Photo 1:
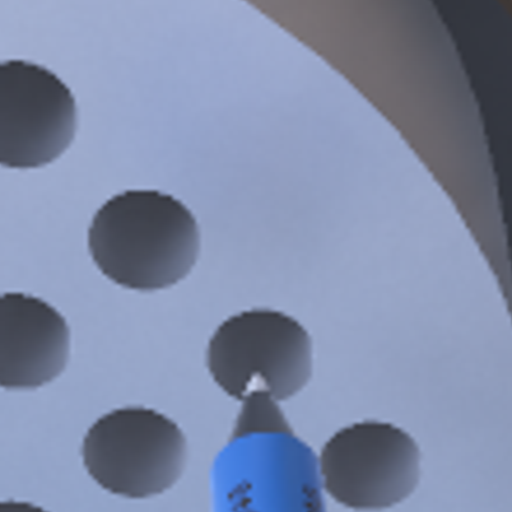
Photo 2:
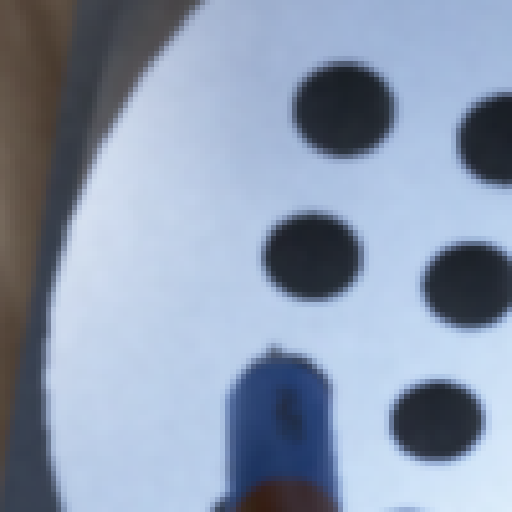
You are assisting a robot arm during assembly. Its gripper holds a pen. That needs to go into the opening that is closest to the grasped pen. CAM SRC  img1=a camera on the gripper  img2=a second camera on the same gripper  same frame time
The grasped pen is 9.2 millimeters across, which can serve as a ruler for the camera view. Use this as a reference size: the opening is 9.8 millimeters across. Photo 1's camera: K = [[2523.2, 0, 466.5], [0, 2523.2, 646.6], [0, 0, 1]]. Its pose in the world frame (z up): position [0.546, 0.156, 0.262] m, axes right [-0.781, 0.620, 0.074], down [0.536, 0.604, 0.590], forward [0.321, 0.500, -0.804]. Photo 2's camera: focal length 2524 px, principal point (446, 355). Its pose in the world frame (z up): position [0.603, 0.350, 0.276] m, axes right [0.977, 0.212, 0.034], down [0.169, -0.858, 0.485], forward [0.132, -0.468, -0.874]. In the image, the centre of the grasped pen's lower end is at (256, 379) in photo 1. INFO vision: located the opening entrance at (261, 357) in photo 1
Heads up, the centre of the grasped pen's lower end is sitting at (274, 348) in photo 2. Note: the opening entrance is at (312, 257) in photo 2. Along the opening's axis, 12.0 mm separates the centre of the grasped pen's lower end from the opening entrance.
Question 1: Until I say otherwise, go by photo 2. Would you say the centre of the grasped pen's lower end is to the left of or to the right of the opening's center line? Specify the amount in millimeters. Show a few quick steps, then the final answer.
Leading end at (274, 348), opening at (312, 257)
Gap along the axis ≈ 12.0 mm
Pushed straight in, it lands at (277, 287)
Its miss has a component of 34.3 px to the left
Scale that way ≈ 10.47 px/mm
Offset = 34.3 / 10.47 = 3.3 mm
Final answer: 3.3 mm left

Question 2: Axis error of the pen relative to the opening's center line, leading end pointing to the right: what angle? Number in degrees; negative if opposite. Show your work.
Leading end at (274, 348)
20 mm back along its center line: (280, 440)
If it were straight, that would be at (268, 461)
The difference has a component of 11.2 px to the right
At about 11.83 px/mm, that's 11.2 / 11.83 = 0.9 mm
Its tail end leans asin(0.9 / 20) = 3° that way, so its leading end points to the left
Final answer: -3

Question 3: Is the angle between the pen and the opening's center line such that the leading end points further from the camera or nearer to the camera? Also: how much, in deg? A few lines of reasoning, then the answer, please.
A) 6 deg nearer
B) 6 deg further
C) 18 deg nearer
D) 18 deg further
If it were straight, the pen would be seen about 29° from end-on
It's seen about 23° from end-on
Its tail end leans 29 - 23 = 6° nearer to the camera, so its leading end points further from the camera
Final answer: B

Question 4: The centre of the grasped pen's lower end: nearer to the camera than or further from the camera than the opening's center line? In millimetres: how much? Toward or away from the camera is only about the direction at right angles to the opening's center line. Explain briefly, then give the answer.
Photo 2: leading end at (274, 348), opening at (312, 257)
Photo 1: leading end at (256, 379), opening at (261, 357)
Let g be the gap along the axis, d the offset away from photo 2's camera, and s the offset to the right in photo 2
s ≈ -3.3 mm
In photo 2 it looks 8.4 mm out along the axis: 0.45 g + 0.89 d + 0.01 s = 8.4
In photo 1 it looks 1.9 mm out along the axis: 0.49 g - 0.57 d + 0.66 s = 1.9
Solving: g = 12.2 mm, d = 3.3 mm
Final answer: 3.3 mm further
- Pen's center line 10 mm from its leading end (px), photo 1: (263, 450)
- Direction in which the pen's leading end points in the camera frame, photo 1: [-0.12, -0.67, 0.73]
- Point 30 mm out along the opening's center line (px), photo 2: (308, 416)
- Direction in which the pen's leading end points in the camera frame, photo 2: [-0.09, -0.39, 0.91]
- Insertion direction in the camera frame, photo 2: [-0.03, -0.49, 0.87]
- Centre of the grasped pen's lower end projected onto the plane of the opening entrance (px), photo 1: (255, 311)
